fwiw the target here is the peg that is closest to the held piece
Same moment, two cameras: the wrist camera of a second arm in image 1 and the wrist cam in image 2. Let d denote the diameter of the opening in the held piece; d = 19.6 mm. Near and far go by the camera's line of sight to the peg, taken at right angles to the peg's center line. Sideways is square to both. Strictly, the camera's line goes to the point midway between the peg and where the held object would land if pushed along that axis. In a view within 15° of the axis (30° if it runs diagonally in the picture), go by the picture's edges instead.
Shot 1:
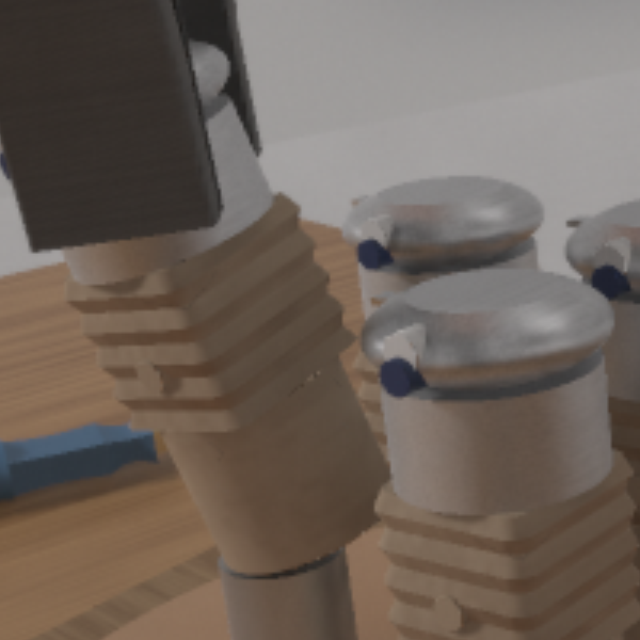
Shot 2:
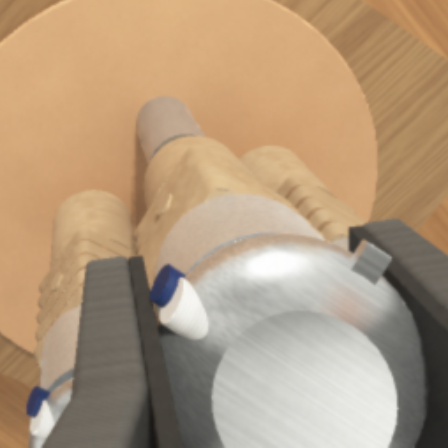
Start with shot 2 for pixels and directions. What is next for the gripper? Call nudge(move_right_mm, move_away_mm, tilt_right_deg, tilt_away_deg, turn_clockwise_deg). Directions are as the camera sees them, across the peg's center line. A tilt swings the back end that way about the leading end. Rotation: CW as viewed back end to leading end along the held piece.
nudge(-0.3, -5.0, -1, 15, 0)

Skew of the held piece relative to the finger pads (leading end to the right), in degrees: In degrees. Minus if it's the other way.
4
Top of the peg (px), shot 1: (282, 552)
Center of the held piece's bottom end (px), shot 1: (311, 522)
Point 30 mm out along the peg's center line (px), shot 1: (253, 363)
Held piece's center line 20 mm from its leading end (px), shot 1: (257, 408)
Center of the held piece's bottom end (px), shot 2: (194, 186)
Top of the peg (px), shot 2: (183, 164)
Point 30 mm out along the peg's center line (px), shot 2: (217, 237)
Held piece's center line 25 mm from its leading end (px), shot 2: (213, 224)
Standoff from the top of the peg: 4 mm
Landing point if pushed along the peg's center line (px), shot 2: (191, 178)
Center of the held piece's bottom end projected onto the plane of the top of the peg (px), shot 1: (314, 544)

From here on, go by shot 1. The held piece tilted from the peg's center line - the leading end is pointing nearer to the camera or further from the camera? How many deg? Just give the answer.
2° further

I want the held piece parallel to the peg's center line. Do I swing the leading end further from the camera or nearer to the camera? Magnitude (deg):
2° nearer
